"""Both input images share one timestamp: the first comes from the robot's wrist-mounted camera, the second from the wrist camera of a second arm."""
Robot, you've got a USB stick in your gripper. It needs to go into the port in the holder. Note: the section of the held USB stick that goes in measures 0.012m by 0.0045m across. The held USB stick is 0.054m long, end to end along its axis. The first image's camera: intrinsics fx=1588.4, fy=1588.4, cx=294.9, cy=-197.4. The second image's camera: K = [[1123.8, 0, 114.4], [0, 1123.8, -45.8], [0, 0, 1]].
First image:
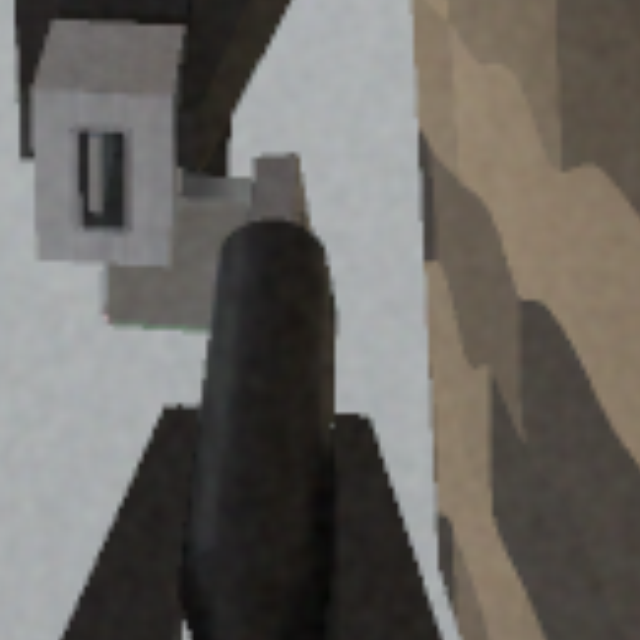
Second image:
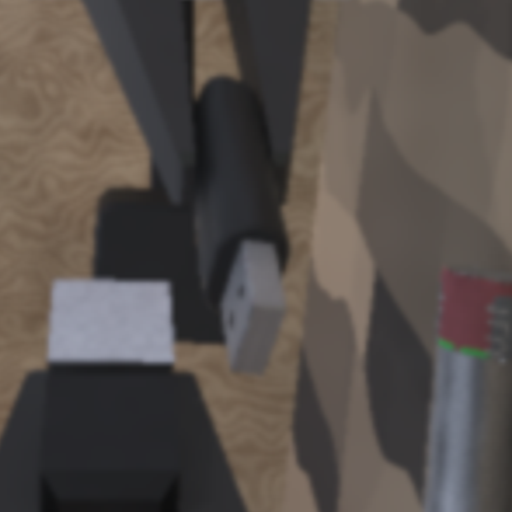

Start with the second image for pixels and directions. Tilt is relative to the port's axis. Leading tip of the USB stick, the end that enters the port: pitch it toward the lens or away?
Toward the lens
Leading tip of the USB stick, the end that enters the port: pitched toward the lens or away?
Away
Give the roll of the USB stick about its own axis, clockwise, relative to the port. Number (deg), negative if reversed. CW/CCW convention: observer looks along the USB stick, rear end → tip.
-11
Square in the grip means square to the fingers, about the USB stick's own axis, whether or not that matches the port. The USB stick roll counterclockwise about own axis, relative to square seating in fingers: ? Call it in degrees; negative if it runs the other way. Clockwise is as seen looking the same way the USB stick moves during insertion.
11
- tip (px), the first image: (284, 199)
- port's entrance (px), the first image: (102, 181)
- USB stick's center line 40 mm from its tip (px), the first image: (260, 533)
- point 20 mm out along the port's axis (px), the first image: (73, 320)
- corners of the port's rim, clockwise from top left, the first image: (79, 130), (125, 133), (125, 229), (80, 227)
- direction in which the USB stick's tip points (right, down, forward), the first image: [0.04, -0.44, 0.89]
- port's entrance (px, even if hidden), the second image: (110, 347)
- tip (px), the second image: (258, 341)
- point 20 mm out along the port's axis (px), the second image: (111, 243)
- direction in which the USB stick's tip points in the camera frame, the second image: [0.01, 0.45, -0.89]
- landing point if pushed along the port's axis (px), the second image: (258, 343)
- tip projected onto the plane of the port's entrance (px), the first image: (284, 197)
